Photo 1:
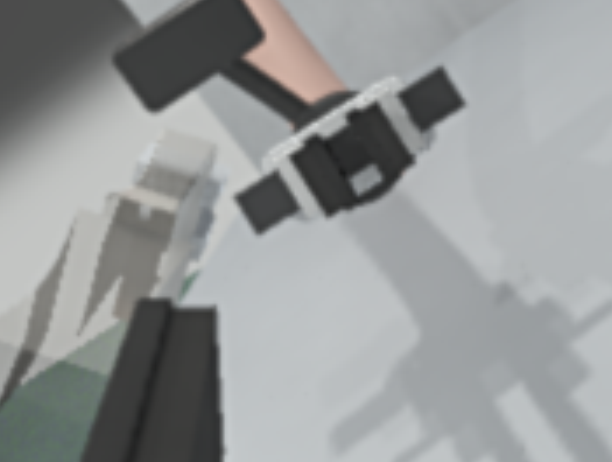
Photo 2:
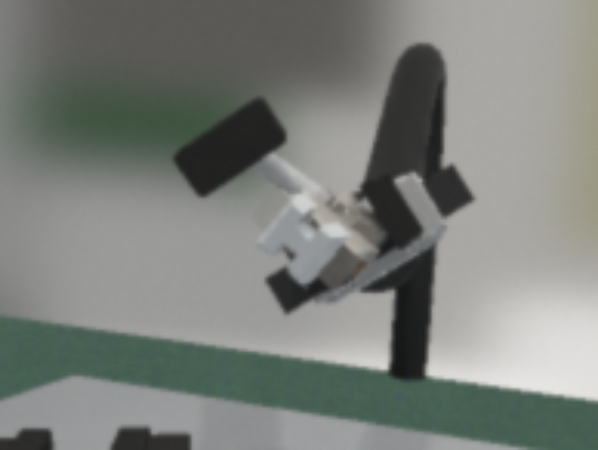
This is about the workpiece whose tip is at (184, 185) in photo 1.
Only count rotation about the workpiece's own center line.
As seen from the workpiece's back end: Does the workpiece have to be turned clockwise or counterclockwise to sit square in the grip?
Counterclockwise
